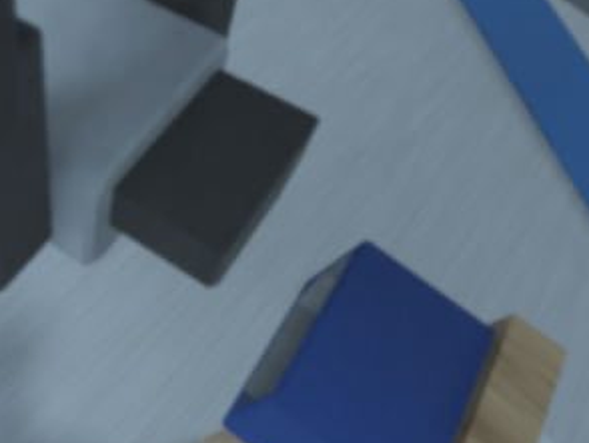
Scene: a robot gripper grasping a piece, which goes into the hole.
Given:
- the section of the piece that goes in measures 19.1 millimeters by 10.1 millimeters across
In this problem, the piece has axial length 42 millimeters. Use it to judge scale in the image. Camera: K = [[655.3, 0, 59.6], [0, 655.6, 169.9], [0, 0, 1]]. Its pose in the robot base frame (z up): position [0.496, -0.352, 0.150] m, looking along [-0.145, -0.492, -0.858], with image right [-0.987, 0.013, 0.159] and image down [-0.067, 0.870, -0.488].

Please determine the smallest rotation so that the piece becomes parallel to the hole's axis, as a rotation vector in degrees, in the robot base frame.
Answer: [-7, -9, 0]

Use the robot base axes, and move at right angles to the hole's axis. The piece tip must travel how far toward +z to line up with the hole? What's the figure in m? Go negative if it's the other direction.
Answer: -0.0140

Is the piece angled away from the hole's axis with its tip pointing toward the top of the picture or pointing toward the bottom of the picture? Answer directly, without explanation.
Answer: up

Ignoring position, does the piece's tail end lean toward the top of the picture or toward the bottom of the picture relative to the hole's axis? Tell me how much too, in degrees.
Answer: 6.1° down

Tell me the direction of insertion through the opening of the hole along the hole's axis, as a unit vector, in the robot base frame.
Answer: [-0.78, 0.63, 0.00]

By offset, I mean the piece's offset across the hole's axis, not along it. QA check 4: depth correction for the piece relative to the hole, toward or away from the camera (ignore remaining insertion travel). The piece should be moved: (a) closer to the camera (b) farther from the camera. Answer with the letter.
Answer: b

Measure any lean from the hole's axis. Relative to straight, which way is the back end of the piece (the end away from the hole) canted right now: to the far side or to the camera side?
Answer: Far side

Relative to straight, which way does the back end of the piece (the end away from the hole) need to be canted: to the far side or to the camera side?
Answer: Camera side
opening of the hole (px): [291, 331]
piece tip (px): [262, 213]
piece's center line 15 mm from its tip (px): [131, 138]
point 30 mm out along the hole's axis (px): [79, 168]
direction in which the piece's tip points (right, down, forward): [0.79, 0.49, -0.36]
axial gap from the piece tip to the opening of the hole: 0.0111 m
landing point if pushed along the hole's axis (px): [363, 286]
